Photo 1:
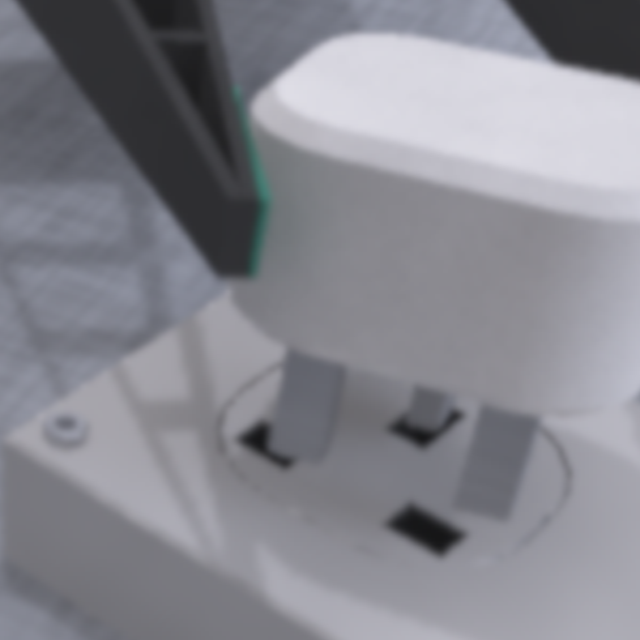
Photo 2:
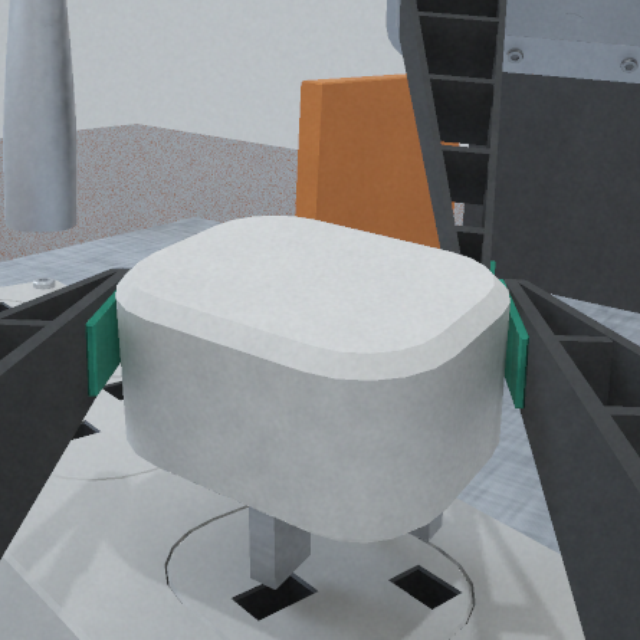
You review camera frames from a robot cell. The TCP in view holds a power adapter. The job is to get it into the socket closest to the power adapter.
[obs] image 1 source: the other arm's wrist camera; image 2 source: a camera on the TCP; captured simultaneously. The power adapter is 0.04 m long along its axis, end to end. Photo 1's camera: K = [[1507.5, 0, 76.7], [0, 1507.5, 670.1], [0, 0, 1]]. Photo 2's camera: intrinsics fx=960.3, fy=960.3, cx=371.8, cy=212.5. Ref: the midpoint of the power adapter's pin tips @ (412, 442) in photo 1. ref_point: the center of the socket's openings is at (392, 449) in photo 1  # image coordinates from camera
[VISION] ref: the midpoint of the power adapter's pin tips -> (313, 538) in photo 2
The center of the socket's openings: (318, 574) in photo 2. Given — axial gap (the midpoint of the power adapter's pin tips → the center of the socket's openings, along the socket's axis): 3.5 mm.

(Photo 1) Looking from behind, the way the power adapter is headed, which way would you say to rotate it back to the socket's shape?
Clockwise.

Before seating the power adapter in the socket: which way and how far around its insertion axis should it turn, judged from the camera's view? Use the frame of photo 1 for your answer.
clockwise 16°

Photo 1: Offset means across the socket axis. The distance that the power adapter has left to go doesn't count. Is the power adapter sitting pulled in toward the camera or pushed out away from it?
Pulled in toward the camera, 2 mm.

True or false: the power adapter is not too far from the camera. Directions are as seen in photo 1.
True

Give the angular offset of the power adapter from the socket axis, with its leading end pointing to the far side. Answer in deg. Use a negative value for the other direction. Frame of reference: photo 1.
-7

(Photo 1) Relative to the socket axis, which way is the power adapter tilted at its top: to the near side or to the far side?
far side
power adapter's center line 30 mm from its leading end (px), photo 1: (472, 199)
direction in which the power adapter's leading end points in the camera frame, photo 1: [-0.07, 0.76, 0.64]
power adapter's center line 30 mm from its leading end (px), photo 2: (313, 344)
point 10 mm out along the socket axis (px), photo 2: (322, 507)
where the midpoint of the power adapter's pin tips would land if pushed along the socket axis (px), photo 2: (312, 560)
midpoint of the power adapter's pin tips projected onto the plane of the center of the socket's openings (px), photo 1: (407, 465)

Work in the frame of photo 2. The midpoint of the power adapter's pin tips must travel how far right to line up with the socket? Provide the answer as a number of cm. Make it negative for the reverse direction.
0.1

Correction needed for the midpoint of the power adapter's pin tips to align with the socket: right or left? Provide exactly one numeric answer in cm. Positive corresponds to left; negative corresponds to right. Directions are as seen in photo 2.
-0.1

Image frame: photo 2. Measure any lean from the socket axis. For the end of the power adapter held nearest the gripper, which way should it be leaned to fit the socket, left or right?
right

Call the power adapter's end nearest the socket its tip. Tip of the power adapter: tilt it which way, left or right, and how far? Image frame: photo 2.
2° to the left
